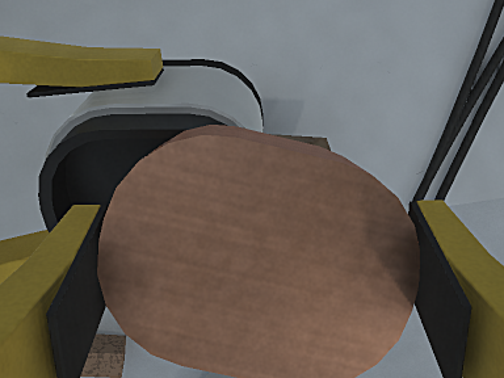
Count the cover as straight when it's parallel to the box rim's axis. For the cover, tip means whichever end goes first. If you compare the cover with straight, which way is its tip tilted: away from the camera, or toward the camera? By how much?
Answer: Away from the camera, 14.6 degrees
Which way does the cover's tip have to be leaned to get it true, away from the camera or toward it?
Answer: Toward
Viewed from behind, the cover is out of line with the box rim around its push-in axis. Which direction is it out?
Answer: Clockwise
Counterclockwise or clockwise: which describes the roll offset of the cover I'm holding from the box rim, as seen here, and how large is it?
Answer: Clockwise, 14.5°.
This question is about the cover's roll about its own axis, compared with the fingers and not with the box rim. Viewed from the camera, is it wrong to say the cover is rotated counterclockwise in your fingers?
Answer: Yes
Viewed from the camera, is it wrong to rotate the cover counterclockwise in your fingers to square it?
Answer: No
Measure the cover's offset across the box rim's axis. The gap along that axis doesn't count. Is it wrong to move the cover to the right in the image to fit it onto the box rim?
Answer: Yes
